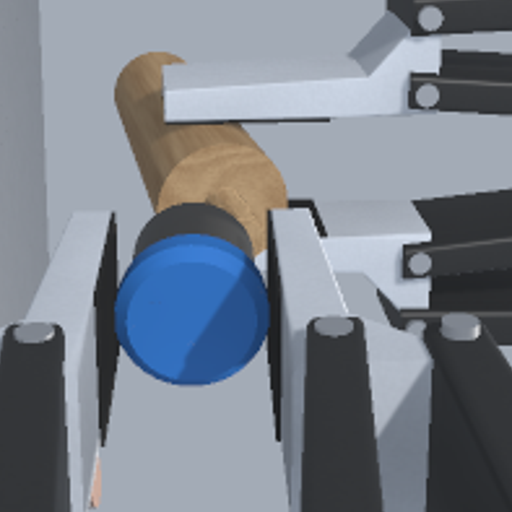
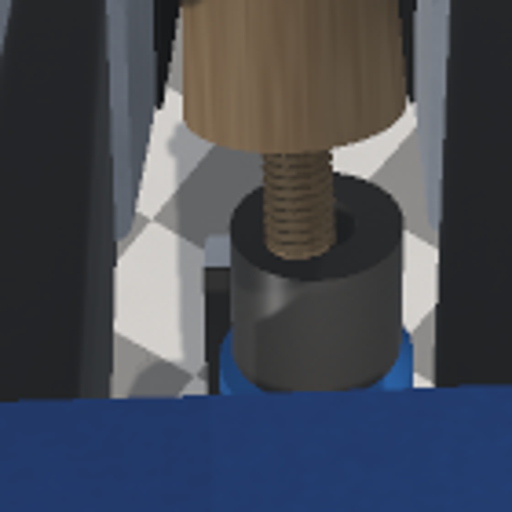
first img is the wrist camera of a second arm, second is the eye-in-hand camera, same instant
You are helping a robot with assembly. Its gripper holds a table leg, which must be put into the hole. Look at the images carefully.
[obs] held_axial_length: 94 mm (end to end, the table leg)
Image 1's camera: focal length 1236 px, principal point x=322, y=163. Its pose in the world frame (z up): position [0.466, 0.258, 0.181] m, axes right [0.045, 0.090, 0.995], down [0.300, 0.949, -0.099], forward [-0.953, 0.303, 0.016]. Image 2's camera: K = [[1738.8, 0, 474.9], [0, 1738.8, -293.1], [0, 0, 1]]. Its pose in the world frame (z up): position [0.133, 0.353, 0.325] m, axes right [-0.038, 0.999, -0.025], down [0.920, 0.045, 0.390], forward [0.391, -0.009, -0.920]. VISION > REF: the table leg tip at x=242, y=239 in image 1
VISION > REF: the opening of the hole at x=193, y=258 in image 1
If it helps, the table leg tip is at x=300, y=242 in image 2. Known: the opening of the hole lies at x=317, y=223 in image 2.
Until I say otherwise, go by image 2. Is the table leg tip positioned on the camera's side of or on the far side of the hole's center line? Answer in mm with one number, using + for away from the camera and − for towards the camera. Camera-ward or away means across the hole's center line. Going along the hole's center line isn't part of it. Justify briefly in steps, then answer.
Image 2: tip at x=300, y=242, hole at x=317, y=223
Image 1: tip at x=242, y=239, hole at x=193, y=258
Let g be the gap along the axis, d the offset away from image 2's camera, and s the offset to the right in image 2
s ≈ -2.0 mm
In image 2 it looks -2.0 mm out along the axis: 0.8 g + 0.6 d = -2.0
In image 1 it looks 8.3 mm across the axis (right is positive): -1.0 d + 0.03 s = 8.3
Solving: g = 3.8 mm, d = -8.4 mm
=> -8.4

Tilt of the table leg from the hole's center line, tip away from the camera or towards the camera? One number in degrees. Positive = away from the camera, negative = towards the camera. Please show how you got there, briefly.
If it were straight, the table leg would be seen about 52° from end-on
It's seen about 63° from end-on
Its tail end leans 63 - 52 = 11° away from the camera, so its tip points towards the camera
=> -11

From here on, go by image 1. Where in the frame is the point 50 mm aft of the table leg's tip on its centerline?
x=190, y=149

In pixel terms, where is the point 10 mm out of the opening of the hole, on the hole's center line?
x=194, y=237

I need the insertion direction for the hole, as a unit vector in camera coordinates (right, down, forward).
[0.09, 0.30, -0.95]

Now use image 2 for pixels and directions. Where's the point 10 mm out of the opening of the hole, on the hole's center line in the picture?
x=317, y=151

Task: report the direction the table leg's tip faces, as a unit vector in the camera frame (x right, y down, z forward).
[0.01, 0.99, 0.17]

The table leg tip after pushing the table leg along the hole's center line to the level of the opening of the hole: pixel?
x=300, y=270

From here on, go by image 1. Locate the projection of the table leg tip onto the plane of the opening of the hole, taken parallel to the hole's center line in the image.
x=243, y=247
